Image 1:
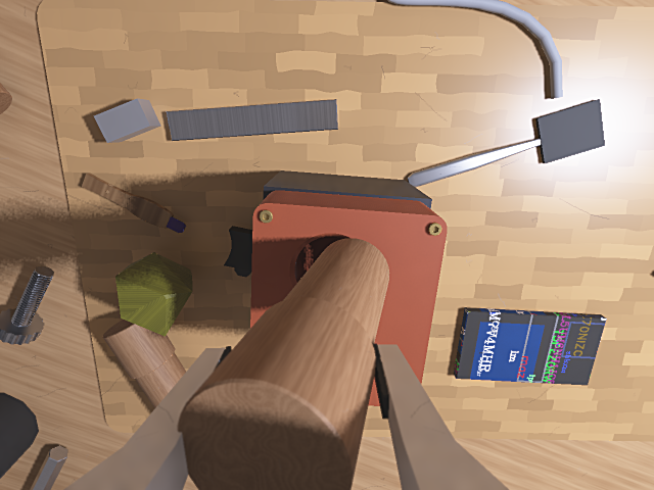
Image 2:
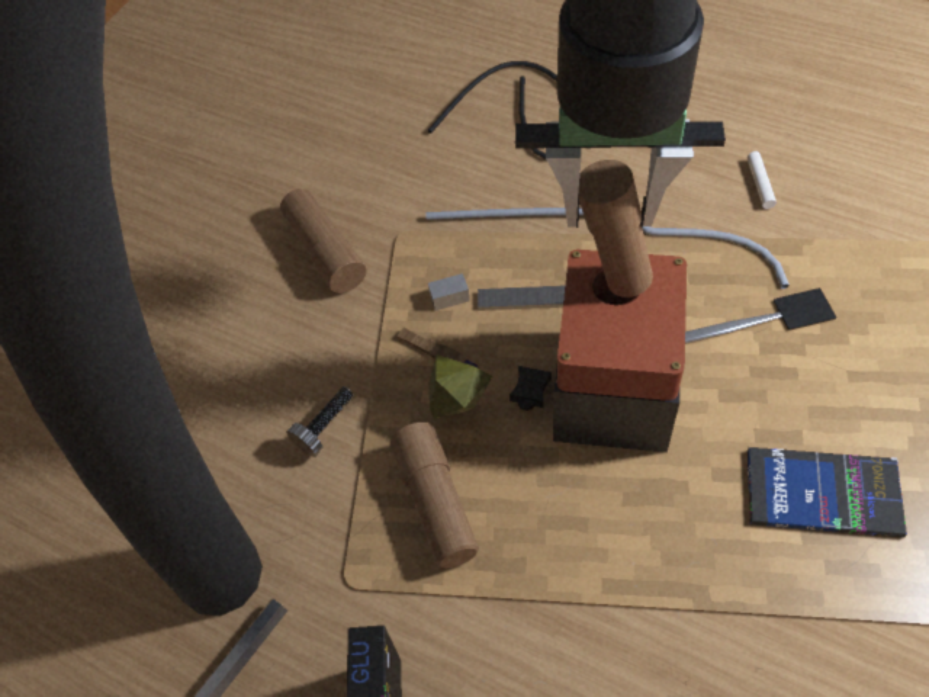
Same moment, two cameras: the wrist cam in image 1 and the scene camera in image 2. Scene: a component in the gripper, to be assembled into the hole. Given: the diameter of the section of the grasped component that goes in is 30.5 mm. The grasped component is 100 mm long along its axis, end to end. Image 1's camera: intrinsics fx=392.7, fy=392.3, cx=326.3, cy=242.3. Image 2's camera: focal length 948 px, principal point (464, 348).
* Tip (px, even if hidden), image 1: (353, 271)
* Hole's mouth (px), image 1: (330, 272)
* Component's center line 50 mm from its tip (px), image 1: (325, 329)
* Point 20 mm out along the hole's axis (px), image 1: (330, 291)
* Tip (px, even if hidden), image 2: (630, 280)
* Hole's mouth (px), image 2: (615, 284)
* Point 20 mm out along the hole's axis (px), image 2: (617, 266)
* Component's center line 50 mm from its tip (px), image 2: (618, 234)
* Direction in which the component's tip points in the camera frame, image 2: [0.30, 0.53, 0.80]
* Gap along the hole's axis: 3.2 mm
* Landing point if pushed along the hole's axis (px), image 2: (629, 283)
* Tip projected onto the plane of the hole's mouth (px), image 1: (352, 269)
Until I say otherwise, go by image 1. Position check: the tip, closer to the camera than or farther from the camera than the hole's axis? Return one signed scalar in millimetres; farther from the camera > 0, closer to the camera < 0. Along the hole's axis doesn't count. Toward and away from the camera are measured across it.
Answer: -0.6
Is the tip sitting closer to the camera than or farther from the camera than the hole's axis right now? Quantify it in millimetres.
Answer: Closer, 0.6 mm
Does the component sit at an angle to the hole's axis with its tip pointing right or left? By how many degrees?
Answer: Right, 13°
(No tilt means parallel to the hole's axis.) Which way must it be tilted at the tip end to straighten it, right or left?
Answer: left
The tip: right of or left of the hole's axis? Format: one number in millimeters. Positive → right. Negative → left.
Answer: 9.7
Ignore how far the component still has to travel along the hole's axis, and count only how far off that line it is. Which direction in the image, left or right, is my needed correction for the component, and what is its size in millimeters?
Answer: Left, 9.7 mm
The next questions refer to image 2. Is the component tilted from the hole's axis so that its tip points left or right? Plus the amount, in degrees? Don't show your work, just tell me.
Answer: Right, 13°
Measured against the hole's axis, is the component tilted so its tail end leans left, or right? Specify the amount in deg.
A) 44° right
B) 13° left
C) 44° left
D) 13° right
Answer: B
